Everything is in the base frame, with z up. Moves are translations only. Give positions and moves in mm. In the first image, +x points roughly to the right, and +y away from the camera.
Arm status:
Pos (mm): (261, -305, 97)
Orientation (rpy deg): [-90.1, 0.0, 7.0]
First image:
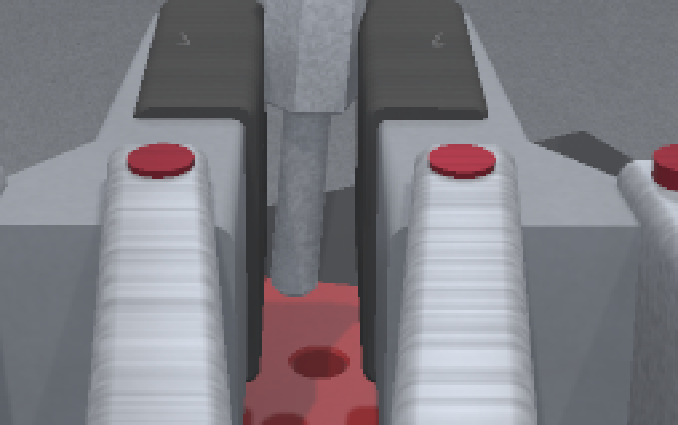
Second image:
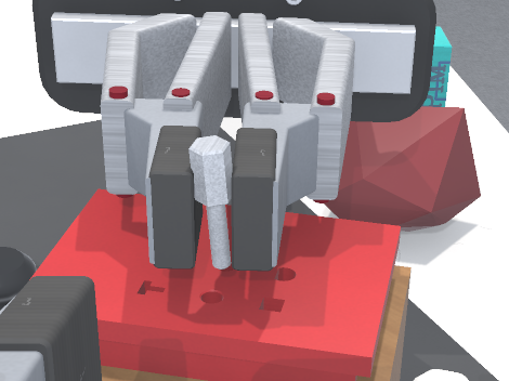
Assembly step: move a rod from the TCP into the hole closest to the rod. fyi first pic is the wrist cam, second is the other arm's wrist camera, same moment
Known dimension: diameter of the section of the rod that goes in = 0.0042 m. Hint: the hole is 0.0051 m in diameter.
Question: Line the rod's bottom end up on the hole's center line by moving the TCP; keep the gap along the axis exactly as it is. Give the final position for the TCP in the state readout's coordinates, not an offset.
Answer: (263, -304, 97)

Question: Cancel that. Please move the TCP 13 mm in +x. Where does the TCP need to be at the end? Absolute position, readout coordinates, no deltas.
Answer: (274, -305, 97)
